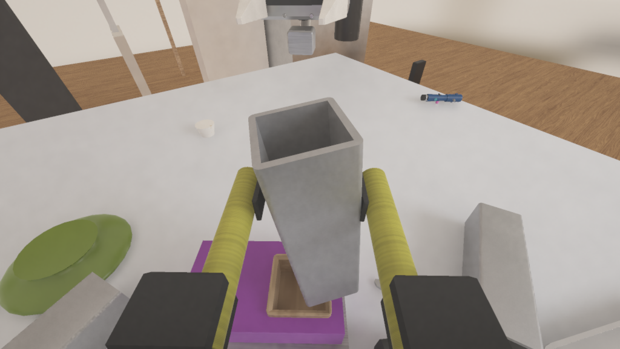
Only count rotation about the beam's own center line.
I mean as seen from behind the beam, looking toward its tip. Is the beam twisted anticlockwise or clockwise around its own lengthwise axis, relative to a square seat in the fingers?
Anticlockwise
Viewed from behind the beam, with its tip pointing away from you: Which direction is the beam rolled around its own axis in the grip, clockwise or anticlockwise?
Anticlockwise
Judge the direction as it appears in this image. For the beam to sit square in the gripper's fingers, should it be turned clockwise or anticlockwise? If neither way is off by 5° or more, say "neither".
Clockwise
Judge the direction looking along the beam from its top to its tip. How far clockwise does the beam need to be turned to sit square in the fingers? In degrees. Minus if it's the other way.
14.2
